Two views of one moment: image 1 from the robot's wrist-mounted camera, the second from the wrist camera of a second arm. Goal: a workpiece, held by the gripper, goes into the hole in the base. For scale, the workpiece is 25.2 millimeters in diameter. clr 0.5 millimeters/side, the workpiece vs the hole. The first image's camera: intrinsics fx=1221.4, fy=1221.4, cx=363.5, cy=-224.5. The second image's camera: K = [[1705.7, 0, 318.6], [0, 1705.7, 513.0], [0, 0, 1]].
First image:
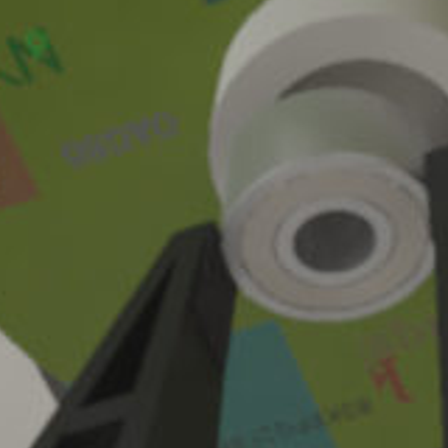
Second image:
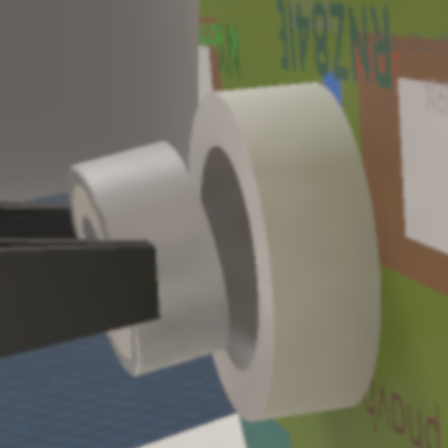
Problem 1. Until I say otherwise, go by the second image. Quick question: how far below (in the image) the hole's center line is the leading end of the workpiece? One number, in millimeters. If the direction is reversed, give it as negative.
-1.9
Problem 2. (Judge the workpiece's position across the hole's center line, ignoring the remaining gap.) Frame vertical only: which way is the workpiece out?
Toward the top
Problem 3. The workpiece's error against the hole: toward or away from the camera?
Away
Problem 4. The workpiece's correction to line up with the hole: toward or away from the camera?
Toward
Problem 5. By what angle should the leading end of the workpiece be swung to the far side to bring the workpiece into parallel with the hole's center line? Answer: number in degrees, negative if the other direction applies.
0
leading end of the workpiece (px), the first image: (328, 171)
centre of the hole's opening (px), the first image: (363, 153)
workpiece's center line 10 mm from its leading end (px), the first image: (334, 234)
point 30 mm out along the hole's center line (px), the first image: (367, 331)
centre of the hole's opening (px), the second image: (228, 259)
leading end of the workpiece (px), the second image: (191, 247)
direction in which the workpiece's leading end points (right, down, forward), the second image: [0.92, -0.31, 0.23]
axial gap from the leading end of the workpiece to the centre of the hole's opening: 3.3 mm
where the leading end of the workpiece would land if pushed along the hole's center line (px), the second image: (218, 244)
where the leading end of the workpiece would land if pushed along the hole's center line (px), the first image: (328, 155)
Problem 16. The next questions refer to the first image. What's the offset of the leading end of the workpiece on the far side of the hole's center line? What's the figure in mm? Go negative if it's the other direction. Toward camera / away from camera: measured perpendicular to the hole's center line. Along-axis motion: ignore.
0.3
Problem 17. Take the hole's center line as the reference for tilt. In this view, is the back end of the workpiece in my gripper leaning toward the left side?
No
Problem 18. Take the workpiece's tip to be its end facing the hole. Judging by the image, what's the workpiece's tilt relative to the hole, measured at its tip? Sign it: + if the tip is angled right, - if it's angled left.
-5°
